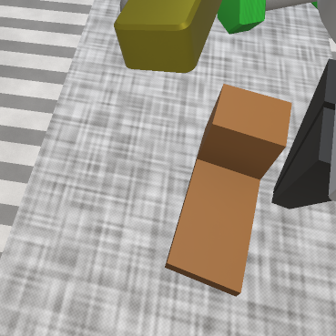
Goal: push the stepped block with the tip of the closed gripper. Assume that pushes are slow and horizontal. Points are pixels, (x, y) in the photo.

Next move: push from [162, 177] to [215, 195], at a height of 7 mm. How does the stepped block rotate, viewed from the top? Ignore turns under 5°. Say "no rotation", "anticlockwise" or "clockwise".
anticlockwise

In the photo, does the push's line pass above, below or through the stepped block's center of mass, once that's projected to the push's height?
Below it

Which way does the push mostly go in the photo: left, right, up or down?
right
